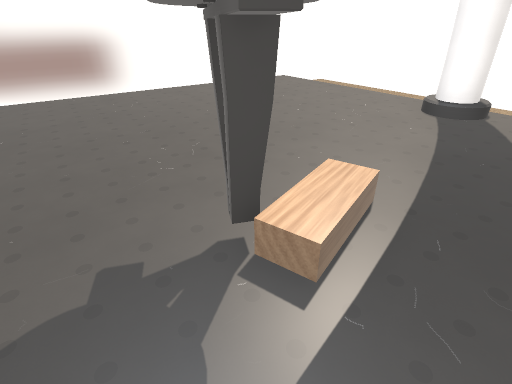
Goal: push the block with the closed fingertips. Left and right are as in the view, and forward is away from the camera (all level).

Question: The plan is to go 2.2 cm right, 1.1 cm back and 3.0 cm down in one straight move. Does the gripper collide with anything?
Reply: Yes
